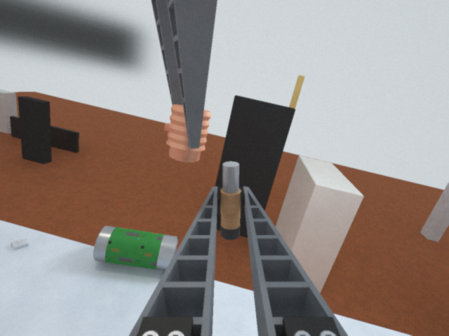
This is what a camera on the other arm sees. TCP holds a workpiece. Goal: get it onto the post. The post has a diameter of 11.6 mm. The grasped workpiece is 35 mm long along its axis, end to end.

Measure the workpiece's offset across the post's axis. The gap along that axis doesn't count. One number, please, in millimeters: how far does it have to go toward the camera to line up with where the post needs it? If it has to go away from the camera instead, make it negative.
+6.1 mm
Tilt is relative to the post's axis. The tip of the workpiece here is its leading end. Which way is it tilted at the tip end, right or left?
left
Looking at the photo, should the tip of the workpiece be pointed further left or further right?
It should be pointed further right.
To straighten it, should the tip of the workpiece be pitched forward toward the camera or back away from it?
The tip should be pitched back away from the camera.
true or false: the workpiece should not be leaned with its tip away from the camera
false
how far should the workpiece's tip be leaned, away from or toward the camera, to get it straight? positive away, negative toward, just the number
+3°
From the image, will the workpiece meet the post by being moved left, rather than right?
No
